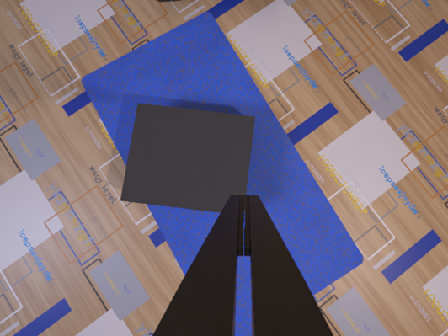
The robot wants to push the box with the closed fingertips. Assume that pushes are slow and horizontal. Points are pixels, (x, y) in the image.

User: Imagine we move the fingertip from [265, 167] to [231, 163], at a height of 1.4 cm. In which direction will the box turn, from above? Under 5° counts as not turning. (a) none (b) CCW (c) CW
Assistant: a

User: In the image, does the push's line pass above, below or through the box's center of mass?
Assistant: Through it

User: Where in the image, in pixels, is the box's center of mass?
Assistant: [193, 159]

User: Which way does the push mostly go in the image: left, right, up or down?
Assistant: left
